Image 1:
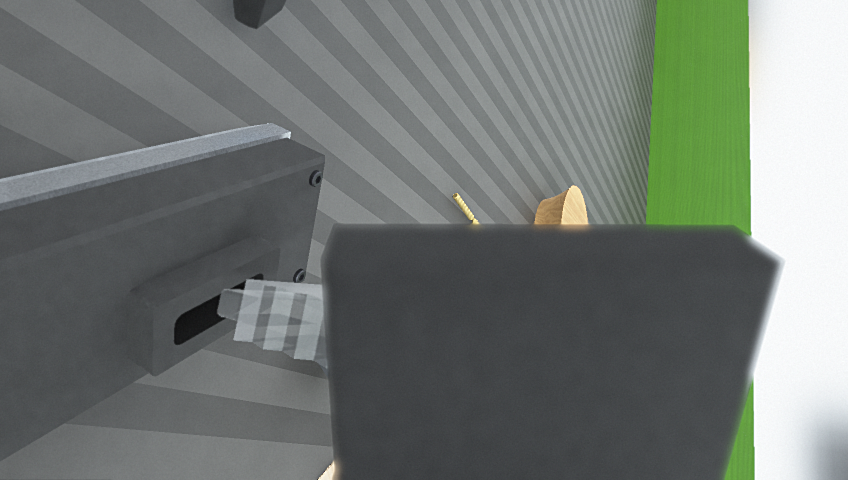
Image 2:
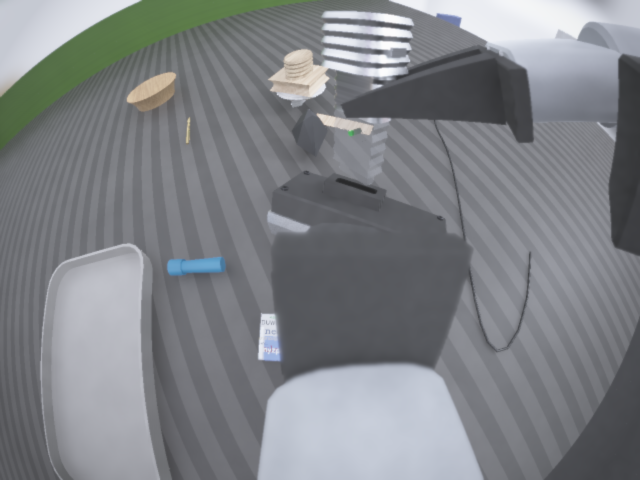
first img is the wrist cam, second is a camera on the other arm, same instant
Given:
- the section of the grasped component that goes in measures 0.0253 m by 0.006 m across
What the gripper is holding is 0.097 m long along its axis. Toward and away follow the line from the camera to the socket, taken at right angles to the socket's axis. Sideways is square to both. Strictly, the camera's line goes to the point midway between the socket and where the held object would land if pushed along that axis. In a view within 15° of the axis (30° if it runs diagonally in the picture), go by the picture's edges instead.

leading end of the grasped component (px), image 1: [254, 302]
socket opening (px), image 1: [222, 307]
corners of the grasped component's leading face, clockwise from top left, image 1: [222, 288], [286, 291], [281, 313], [216, 314]
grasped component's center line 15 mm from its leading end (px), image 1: [306, 316]
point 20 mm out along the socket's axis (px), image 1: [283, 345]
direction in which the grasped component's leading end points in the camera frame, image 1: [-0.91, -0.17, 0.37]
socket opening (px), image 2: [356, 185]
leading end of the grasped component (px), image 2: [355, 175]
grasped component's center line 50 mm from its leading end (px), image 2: [362, 99]
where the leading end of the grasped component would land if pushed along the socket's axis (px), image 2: [352, 188]
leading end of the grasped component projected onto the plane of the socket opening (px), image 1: [227, 285]
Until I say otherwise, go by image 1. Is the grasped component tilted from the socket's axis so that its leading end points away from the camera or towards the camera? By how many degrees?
away, 7.9°
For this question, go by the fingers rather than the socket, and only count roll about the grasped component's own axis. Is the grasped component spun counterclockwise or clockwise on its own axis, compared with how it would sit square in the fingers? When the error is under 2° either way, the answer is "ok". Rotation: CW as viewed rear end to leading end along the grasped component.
clockwise
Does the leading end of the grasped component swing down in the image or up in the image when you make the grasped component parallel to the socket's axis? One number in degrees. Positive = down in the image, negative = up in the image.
-13.1
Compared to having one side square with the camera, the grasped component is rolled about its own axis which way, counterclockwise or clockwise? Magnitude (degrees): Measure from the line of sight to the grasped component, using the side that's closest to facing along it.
counterclockwise, 8.7°
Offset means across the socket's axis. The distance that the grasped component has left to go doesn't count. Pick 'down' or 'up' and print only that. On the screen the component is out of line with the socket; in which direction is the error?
up
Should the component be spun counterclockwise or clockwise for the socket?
Counterclockwise
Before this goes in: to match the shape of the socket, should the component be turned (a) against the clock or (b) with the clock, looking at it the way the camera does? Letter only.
a
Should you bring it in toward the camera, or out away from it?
Out away from it
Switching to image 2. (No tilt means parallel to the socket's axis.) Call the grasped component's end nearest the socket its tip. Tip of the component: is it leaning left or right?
Right.
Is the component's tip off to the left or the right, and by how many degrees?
The right, 6.5°
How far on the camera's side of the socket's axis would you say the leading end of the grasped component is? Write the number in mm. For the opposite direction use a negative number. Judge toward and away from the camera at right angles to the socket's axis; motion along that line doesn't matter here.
6
